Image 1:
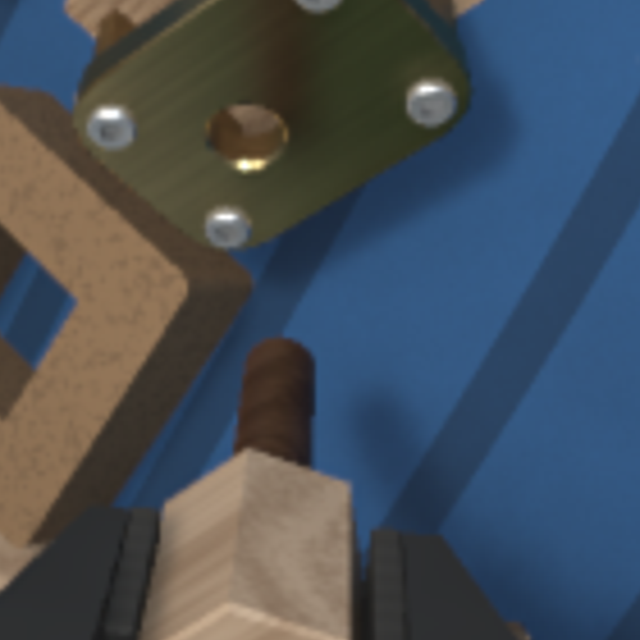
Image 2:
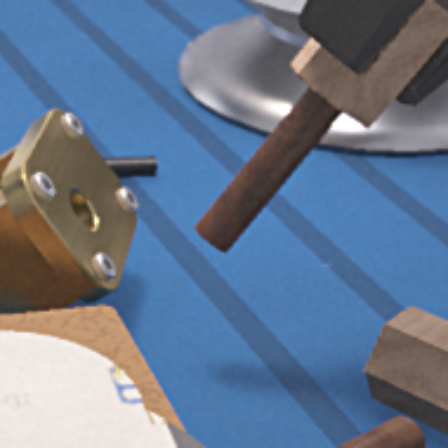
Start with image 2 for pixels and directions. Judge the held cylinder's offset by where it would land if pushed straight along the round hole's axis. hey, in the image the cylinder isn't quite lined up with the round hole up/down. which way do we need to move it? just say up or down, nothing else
up
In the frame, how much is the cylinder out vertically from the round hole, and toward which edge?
16.9 mm, toward the bottom edge
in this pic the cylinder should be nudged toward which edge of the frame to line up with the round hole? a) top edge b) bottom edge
a
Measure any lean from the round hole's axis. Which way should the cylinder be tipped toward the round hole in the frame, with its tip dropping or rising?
rising
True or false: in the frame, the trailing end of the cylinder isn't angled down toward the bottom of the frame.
True
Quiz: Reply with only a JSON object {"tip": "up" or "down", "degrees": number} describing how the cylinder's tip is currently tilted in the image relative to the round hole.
{"tip": "down", "degrees": 21.0}
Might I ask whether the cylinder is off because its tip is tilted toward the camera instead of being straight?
Yes
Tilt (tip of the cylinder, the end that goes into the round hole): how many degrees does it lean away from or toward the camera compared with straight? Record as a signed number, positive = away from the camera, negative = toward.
-7.0°
